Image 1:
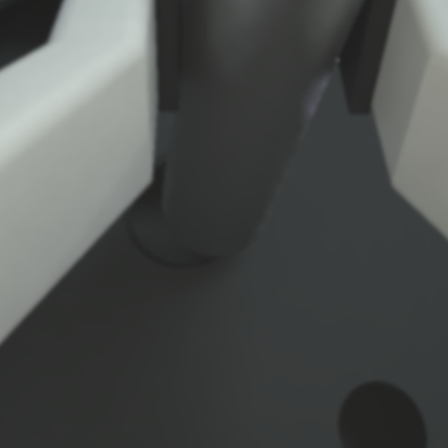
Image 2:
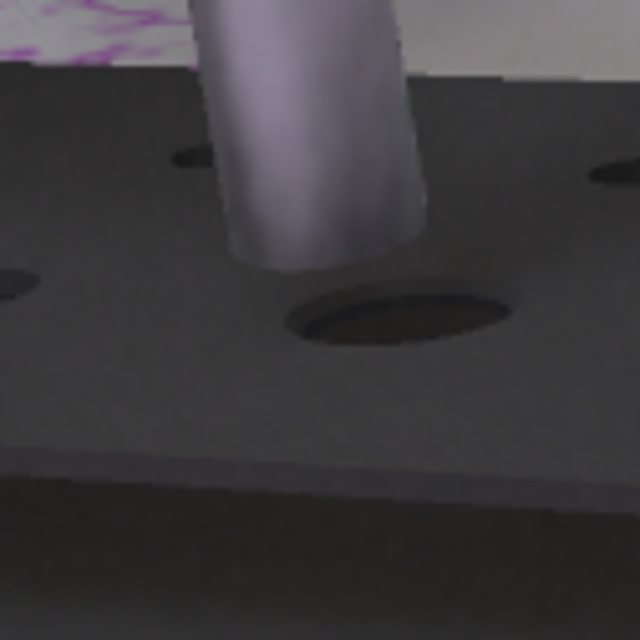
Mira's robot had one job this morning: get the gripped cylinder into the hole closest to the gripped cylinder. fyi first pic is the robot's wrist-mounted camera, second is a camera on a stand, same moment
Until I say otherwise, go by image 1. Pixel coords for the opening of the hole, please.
(183, 206)
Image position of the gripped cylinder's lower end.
(215, 203)
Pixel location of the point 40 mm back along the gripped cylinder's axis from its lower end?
(251, 66)
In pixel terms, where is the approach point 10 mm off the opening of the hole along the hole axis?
(183, 185)
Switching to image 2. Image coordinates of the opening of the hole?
(404, 310)
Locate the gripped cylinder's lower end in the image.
(330, 233)
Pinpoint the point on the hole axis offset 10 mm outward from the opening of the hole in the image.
(391, 196)
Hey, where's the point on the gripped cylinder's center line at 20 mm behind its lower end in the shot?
(291, 9)
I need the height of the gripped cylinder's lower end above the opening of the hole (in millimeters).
7.3 mm
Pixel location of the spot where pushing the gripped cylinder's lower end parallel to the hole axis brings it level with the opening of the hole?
(339, 316)
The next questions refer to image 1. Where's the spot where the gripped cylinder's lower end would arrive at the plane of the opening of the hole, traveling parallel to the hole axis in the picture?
(214, 217)
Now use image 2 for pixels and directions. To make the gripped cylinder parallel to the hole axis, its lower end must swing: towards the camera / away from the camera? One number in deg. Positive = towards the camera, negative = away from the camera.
4
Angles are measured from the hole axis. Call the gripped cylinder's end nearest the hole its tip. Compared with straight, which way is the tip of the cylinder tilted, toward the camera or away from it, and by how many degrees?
Away from the camera, 4°
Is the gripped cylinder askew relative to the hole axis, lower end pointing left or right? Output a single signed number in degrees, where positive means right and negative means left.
3
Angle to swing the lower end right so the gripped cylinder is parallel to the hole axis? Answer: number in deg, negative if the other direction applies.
-3
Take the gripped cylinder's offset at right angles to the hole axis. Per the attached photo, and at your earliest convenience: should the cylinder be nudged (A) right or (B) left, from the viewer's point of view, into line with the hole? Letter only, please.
A
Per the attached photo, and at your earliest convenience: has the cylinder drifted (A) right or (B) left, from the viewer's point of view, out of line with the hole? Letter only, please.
B
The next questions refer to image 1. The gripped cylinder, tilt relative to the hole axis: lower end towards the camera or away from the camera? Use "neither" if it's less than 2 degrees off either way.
Towards
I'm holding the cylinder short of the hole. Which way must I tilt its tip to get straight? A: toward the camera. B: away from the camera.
B
